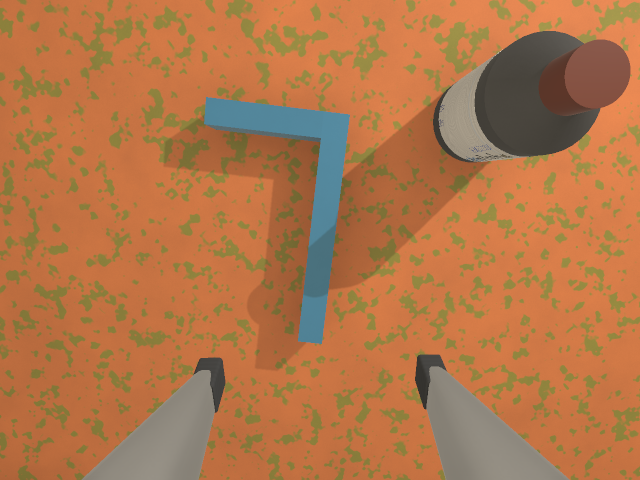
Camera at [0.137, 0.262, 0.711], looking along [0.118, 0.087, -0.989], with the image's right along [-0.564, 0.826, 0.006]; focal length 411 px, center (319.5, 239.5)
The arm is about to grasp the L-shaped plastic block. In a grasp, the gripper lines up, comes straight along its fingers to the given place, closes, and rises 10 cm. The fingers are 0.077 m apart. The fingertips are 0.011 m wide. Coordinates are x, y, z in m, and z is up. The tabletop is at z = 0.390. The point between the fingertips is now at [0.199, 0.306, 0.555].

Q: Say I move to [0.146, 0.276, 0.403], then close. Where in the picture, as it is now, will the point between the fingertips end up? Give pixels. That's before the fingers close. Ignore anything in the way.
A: [325, 199]

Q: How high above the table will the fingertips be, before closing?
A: 0.013 m

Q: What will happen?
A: It's held firmly, and lifts cleanly.

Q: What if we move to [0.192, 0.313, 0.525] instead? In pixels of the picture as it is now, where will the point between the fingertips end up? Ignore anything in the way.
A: [341, 338]

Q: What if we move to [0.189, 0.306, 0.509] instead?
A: [329, 314]

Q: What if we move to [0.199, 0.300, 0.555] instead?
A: [307, 361]

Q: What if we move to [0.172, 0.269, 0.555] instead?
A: [282, 265]
